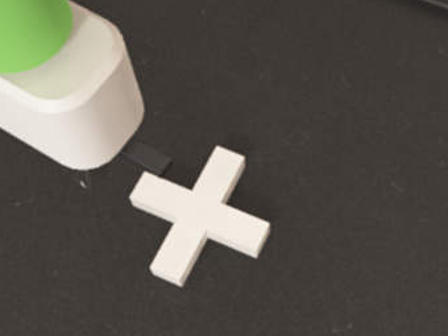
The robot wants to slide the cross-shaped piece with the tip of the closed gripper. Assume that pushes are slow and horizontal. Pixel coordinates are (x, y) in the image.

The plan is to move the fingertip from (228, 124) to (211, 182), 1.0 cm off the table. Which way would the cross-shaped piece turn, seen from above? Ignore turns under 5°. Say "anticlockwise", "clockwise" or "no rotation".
no rotation

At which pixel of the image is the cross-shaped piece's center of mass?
(199, 214)
